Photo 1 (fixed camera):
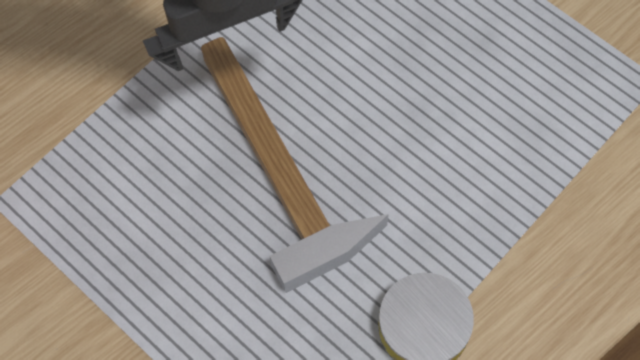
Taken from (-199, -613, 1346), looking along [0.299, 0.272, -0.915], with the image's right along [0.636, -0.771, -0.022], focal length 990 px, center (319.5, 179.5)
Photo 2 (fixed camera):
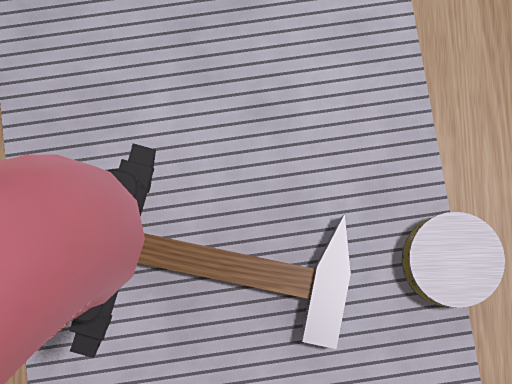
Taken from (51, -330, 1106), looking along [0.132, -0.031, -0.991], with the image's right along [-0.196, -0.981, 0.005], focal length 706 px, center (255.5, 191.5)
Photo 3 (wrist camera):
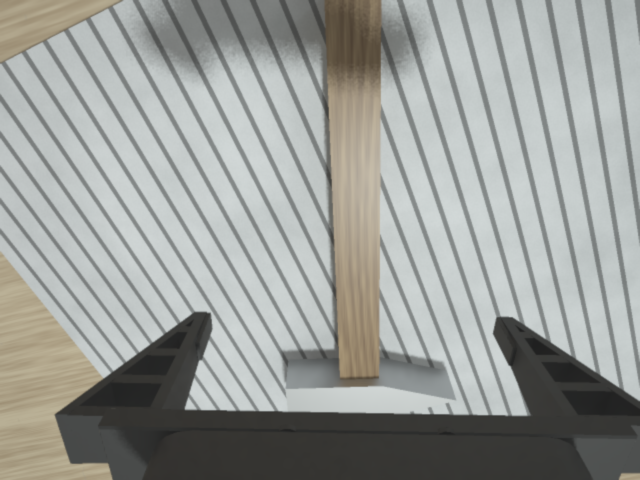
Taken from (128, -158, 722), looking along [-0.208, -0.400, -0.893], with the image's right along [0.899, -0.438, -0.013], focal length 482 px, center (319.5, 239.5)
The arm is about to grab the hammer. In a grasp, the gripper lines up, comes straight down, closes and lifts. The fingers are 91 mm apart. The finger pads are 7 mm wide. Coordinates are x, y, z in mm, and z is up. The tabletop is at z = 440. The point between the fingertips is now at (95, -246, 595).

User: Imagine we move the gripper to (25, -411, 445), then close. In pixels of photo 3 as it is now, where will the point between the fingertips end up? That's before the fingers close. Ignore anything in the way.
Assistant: (347, 394)

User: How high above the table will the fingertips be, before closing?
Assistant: 5 mm

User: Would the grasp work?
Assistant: No
